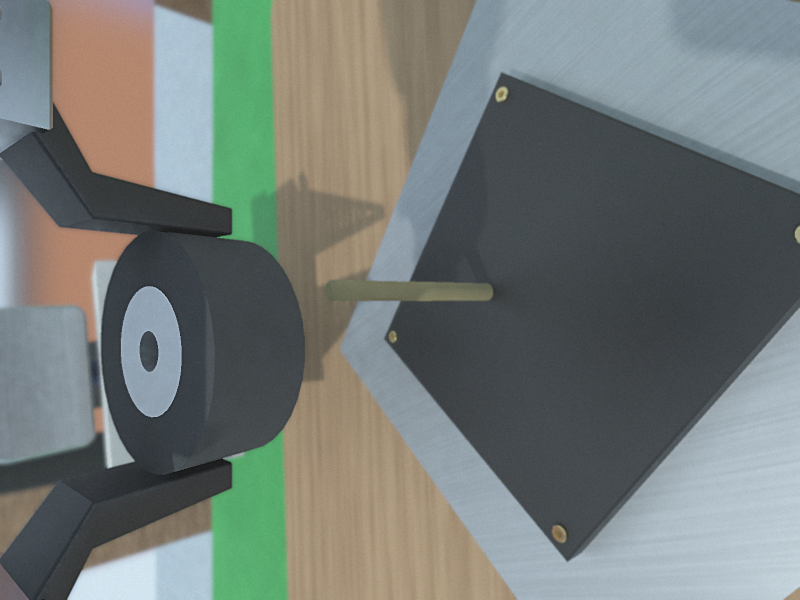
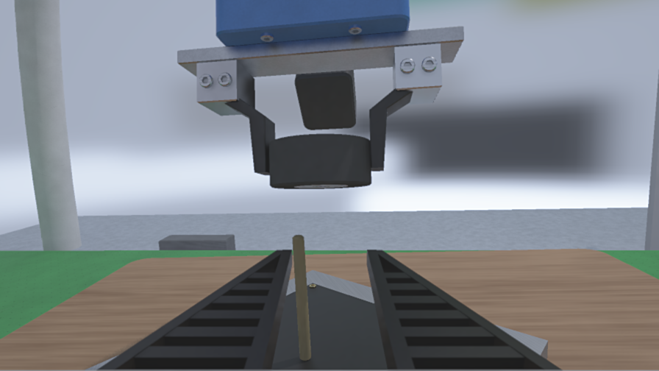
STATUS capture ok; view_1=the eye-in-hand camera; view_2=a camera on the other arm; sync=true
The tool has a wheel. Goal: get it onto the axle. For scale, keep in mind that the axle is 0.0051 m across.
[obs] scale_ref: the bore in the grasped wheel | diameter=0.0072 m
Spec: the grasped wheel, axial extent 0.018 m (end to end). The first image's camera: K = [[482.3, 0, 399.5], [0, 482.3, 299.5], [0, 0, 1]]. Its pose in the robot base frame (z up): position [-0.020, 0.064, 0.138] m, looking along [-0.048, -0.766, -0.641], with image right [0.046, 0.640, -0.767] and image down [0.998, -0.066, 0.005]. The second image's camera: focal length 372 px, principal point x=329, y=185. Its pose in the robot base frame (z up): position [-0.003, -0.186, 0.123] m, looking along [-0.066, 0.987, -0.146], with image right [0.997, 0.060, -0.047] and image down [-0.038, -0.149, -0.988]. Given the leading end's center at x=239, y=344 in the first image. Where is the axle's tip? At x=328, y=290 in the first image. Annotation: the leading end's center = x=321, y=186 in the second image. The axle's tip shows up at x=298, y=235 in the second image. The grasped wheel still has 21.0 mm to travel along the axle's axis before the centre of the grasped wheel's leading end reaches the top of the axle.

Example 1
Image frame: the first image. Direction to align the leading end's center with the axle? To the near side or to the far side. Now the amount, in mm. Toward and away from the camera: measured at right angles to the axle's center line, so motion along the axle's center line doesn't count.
0 mm

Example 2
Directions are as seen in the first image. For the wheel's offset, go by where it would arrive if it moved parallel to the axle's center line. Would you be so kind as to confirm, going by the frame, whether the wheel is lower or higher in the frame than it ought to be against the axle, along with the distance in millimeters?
Lower, 11 mm

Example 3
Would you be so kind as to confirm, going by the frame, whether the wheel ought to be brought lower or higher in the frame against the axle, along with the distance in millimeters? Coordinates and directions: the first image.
Higher, 11 mm

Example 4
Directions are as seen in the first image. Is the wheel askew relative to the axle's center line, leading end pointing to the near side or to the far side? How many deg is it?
12° to the far side
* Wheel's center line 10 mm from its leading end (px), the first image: x=192, y=347
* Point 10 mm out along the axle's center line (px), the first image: x=288, y=290
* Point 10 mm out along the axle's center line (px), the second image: x=296, y=212
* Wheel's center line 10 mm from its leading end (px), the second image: x=320, y=162
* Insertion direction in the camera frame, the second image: [0.05, 0.99, 0.15]
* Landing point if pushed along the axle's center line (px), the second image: x=323, y=235
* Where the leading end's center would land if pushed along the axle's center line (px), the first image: x=328, y=338

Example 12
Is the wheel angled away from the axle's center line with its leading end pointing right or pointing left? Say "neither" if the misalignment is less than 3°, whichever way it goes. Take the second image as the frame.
neither

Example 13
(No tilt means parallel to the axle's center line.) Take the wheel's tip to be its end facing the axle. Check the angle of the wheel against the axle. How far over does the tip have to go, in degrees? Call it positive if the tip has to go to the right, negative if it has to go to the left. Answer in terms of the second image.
+2°

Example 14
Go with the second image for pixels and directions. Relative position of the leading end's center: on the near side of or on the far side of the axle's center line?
Near side
